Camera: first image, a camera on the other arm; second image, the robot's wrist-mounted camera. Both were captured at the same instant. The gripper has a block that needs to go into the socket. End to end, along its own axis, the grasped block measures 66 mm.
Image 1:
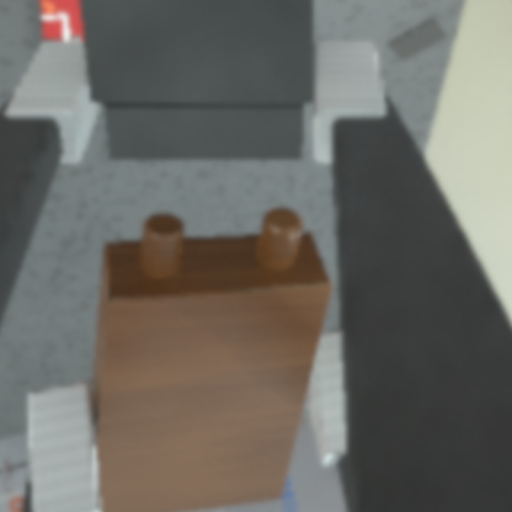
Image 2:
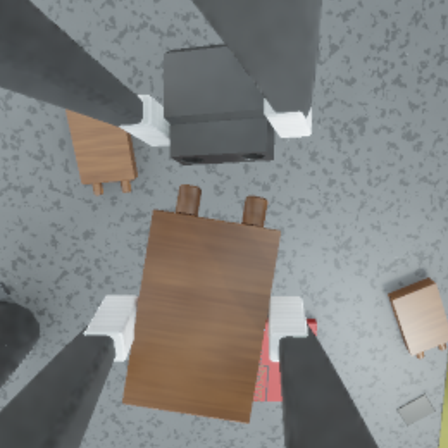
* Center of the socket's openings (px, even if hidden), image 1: (209, 140)
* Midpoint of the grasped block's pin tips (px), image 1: (225, 220)
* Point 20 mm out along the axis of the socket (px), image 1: (214, 235)
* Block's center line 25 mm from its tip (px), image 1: (207, 330)
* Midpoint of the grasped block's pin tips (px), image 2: (224, 191)
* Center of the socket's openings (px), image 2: (222, 158)
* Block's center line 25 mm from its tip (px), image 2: (210, 274)
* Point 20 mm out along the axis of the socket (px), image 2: (221, 222)
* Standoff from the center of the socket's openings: 12 mm
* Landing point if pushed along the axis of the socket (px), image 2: (224, 153)
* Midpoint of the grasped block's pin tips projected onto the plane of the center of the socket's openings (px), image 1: (222, 162)

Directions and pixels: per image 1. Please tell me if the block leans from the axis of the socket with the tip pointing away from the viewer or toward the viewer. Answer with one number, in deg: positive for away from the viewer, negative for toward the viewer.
-1

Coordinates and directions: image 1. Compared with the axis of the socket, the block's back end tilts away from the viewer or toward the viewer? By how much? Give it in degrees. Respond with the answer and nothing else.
1° away

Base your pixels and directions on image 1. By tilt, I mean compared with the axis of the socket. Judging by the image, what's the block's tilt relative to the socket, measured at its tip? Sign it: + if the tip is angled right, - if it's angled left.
9°

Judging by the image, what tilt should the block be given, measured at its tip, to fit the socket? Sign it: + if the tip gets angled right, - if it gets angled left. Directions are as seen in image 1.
-9°

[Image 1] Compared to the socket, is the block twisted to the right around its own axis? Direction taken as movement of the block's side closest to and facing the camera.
Yes

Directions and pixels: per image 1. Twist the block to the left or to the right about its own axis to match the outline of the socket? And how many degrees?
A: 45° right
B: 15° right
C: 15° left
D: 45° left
C

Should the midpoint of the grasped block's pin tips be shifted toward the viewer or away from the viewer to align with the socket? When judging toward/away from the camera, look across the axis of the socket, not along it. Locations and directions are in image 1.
Away

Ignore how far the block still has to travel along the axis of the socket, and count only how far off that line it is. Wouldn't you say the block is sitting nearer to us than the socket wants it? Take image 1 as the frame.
Yes

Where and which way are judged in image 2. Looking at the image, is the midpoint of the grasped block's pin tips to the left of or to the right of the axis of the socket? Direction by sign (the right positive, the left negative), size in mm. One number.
1
